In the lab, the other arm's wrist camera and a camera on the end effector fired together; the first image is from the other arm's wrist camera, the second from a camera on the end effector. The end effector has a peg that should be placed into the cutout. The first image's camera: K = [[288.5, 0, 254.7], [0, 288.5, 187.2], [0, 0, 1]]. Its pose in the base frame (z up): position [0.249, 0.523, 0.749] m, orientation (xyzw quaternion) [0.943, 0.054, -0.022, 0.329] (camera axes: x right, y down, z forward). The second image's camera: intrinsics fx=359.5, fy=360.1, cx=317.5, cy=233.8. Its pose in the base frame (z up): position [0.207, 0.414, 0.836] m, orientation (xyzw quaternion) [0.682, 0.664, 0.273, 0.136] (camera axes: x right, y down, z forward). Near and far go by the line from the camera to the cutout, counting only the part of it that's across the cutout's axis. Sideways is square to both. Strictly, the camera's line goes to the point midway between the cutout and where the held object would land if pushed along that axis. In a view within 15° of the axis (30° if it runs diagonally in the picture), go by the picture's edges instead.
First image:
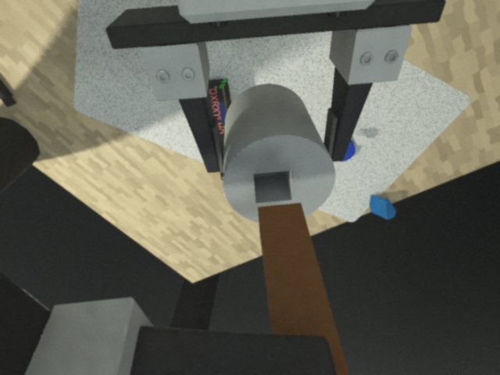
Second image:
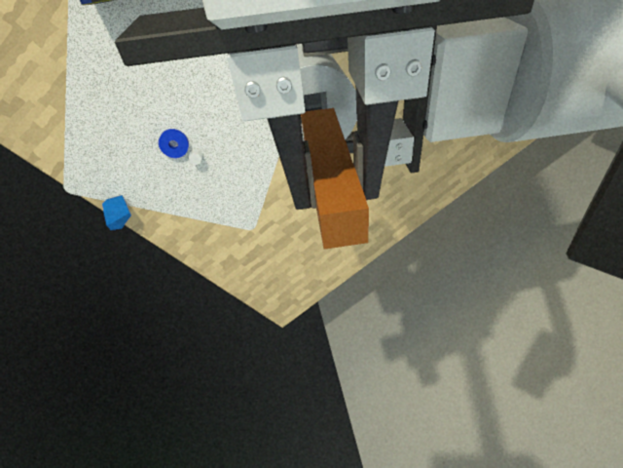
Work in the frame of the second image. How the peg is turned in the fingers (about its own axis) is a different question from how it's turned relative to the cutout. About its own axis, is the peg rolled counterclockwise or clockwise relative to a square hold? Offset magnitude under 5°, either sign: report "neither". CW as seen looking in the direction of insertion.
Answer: neither

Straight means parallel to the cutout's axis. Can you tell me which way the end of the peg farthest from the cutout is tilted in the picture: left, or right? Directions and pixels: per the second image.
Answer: Left

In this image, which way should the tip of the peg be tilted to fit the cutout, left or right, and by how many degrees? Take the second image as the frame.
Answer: Left, 4 degrees
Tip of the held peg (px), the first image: (279, 219)
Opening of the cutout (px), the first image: (273, 187)
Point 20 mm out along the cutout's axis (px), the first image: (279, 221)
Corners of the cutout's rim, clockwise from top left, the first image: (253, 174), (292, 170), (291, 199), (255, 203)
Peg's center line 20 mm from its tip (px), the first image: (288, 266)
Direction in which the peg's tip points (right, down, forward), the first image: [-0.08, -0.68, 0.73]
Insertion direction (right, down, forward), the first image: [-0.07, -0.63, 0.78]
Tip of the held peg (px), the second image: (318, 125)
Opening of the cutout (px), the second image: (312, 109)
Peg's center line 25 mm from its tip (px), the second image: (325, 153)
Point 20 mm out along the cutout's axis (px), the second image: (319, 127)
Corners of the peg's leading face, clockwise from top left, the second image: (300, 112), (333, 107), (335, 138), (304, 142)
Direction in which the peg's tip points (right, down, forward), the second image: [-0.12, -0.68, 0.72]
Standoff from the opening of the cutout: 18.5 mm
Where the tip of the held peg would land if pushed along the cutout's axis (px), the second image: (311, 109)
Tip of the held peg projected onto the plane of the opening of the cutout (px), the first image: (273, 187)
